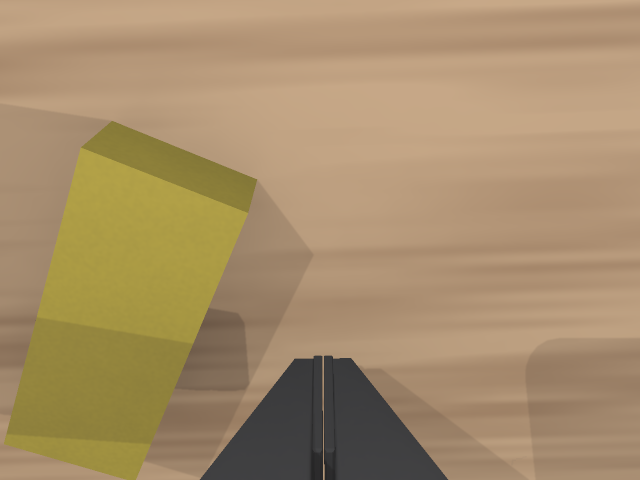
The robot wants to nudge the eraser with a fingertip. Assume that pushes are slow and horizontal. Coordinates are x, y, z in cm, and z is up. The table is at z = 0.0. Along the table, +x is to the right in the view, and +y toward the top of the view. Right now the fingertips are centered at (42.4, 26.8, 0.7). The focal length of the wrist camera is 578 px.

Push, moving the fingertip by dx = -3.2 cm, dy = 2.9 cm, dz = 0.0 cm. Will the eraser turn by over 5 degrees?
Yes.

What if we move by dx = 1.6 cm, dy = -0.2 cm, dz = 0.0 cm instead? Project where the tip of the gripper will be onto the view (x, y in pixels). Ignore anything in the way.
(421, 404)

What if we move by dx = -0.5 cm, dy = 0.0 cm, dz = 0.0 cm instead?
(294, 394)
